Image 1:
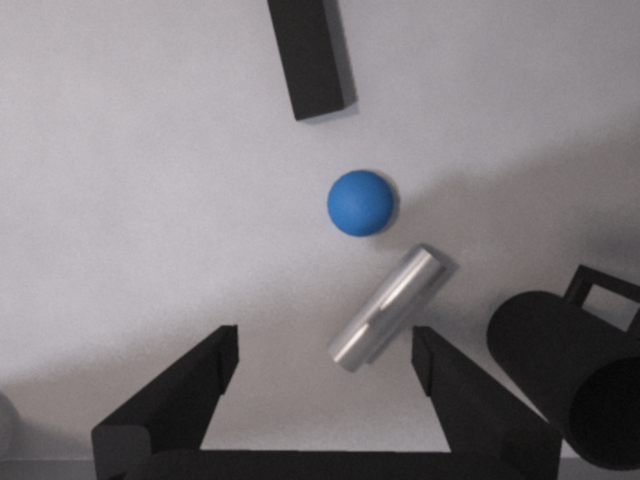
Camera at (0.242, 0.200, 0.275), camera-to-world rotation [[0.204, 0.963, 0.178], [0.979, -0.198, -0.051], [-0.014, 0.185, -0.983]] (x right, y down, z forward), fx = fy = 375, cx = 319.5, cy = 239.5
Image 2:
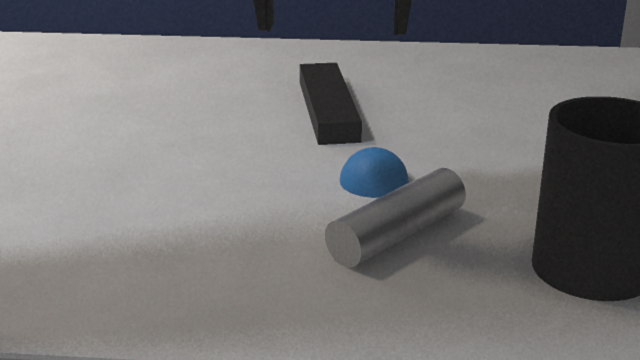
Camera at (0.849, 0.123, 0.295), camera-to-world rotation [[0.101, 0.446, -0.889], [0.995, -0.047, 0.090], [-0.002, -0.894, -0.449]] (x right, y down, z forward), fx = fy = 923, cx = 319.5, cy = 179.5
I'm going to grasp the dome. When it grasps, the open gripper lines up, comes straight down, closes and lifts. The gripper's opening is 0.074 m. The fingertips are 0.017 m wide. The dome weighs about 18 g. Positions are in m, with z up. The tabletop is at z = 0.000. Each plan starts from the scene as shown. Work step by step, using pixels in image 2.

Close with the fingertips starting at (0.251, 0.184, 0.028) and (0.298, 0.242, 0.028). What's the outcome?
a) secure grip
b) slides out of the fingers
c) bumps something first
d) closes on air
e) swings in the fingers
Open fingertips: (321, 136) and (413, 160)
Their height above the table: 0.028 m
Way in: clear.
Between the pads: nothing. They close 0.003 m short of it.
Answer: d

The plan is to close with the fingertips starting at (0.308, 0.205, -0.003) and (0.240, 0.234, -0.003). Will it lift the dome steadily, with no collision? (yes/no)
Open fingertips: (361, 210) and (387, 165)
Their height above the table: -0.003 m
Way in: a finger hits the table at (376, 160).
Answer: no
